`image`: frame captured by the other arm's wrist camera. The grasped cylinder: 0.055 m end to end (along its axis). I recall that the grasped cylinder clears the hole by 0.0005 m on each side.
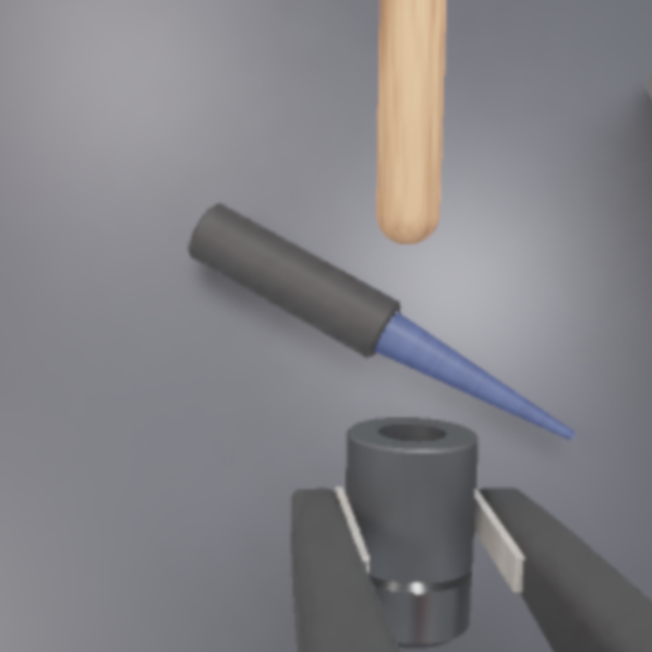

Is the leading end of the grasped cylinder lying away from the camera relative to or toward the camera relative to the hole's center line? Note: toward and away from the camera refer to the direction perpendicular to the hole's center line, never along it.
Away
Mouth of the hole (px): (412, 432)
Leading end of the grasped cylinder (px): (407, 244)
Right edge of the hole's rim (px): (446, 434)
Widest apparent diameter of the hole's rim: 69 px
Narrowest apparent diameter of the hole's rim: 17 px
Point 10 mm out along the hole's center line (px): (414, 368)
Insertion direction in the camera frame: [0.01, 0.98, 0.20]
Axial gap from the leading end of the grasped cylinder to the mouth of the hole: 28 mm
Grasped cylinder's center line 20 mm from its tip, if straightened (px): (412, 107)
